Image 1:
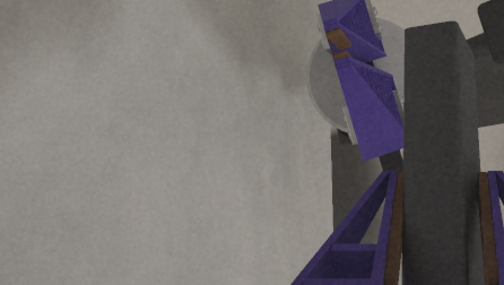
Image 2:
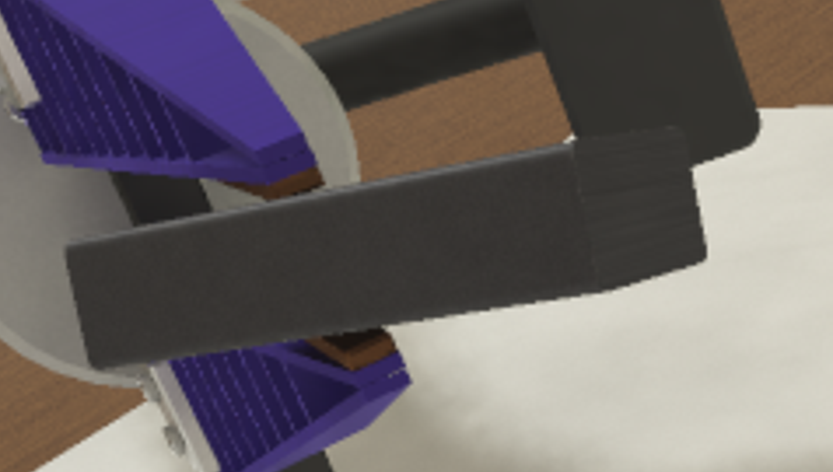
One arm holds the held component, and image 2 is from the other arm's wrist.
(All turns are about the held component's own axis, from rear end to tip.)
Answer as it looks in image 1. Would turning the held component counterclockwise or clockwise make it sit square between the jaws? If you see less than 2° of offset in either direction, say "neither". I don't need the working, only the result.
Clockwise
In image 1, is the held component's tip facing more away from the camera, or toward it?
Away
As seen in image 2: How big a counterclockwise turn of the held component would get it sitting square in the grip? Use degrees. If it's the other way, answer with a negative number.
15.2
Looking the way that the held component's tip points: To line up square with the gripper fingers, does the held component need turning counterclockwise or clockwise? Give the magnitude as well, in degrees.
Clockwise, 15.2°
